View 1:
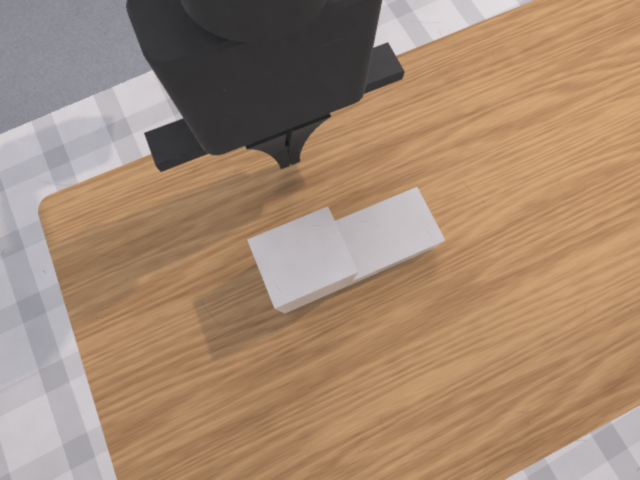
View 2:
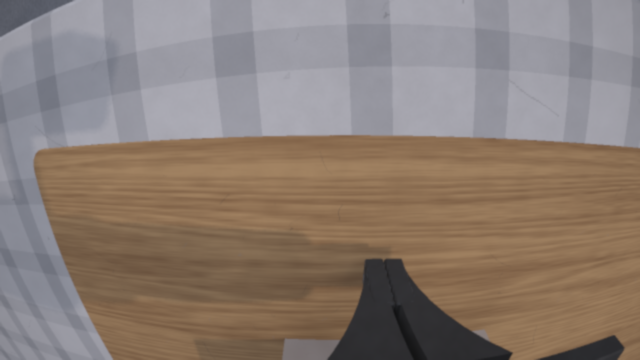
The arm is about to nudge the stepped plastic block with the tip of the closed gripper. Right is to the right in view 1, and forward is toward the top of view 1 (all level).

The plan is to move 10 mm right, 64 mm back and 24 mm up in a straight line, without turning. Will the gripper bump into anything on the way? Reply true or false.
true
